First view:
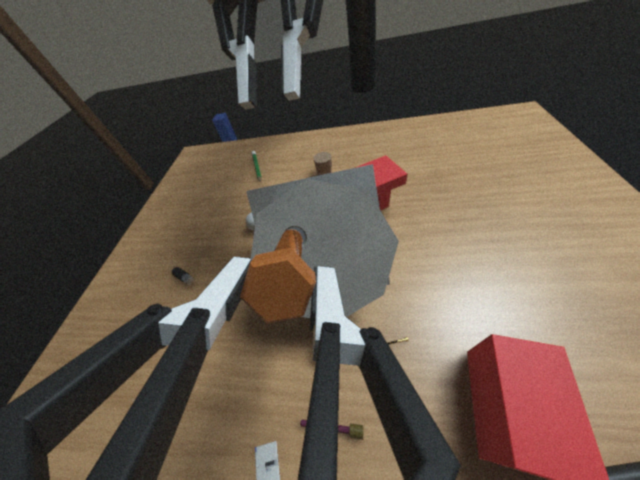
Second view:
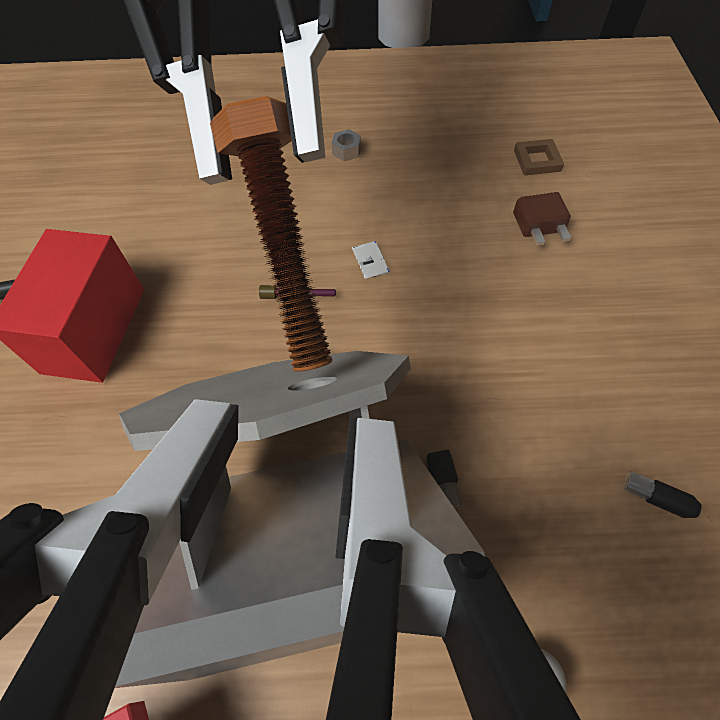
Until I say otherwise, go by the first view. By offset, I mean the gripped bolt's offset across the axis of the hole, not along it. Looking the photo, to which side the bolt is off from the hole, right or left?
Left

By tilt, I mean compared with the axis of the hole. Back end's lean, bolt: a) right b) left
a
